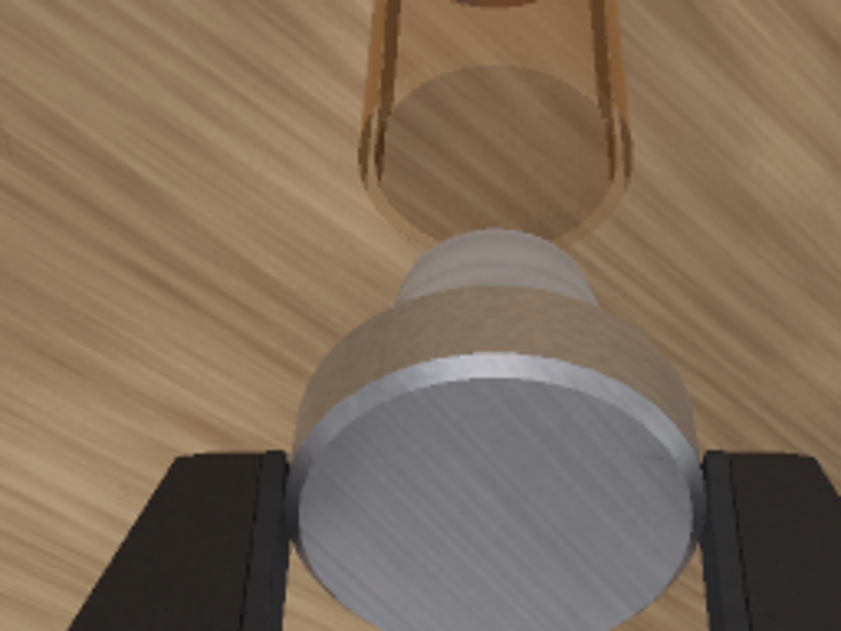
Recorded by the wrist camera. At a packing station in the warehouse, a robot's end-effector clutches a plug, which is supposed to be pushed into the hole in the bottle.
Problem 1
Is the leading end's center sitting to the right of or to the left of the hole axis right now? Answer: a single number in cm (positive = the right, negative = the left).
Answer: 0.00
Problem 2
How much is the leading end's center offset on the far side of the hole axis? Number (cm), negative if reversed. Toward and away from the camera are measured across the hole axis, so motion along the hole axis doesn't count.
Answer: 0.02
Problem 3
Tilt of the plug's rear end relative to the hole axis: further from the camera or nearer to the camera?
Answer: Nearer
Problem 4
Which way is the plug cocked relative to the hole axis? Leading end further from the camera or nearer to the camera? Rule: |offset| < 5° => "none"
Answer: Further
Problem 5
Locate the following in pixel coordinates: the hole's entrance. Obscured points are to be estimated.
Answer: (495, 164)
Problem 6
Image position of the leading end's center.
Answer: (495, 309)
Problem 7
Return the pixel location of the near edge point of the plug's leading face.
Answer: (495, 229)
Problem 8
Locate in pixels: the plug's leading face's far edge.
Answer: (495, 383)
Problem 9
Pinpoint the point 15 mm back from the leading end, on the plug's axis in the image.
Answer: (495, 441)
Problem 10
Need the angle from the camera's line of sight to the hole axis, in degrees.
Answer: 40
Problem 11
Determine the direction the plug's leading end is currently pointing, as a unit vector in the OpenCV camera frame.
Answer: [0.00, -0.63, 0.78]
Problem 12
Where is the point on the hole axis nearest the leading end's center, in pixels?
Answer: (495, 307)
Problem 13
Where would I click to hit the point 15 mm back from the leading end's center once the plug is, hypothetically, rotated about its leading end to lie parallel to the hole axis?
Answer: (495, 464)
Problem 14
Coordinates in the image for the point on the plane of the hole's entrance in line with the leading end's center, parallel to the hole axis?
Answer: (495, 166)
